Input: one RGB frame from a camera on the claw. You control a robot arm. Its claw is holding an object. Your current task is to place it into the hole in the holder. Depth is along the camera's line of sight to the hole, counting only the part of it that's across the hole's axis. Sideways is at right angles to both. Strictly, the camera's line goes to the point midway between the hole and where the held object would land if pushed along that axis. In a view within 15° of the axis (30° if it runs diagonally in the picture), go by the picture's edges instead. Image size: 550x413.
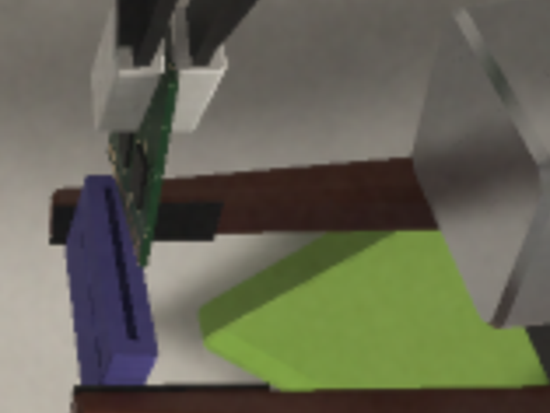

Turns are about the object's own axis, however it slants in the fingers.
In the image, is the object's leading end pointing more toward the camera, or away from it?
away
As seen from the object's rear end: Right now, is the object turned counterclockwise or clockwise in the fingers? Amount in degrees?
0.0 degrees
